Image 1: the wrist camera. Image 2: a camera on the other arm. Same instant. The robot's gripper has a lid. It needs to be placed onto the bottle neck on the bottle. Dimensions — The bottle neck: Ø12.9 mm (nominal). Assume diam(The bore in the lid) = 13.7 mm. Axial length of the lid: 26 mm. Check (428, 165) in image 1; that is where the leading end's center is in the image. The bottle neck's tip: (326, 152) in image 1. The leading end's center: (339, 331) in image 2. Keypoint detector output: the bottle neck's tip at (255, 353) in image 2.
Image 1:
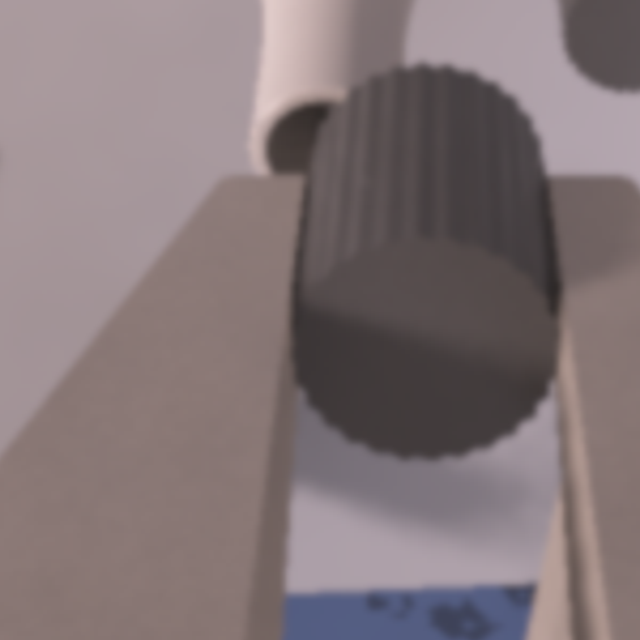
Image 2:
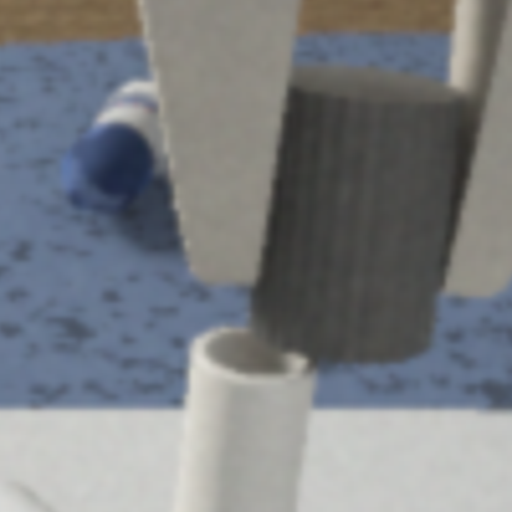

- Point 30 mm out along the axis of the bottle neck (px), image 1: (307, 400)
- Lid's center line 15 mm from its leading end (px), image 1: (426, 265)
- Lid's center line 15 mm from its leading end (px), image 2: (355, 190)
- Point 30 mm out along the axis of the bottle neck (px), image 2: (289, 71)
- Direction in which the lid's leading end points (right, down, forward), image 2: [-0.07, 0.92, 0.39]
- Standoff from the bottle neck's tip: 3 mm
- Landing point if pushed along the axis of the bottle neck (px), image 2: (336, 354)
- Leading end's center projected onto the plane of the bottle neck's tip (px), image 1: (428, 147)

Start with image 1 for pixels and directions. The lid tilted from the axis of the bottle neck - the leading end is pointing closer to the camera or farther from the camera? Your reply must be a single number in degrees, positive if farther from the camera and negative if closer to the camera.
6

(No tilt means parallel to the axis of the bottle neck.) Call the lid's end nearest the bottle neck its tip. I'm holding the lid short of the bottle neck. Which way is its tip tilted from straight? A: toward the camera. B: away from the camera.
B

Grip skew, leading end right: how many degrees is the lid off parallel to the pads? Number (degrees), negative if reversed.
1

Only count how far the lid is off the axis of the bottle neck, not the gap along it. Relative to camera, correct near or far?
Far

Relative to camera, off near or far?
Near

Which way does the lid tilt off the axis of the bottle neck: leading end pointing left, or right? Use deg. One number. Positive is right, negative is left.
1

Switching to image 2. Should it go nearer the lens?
Yes

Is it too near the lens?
No
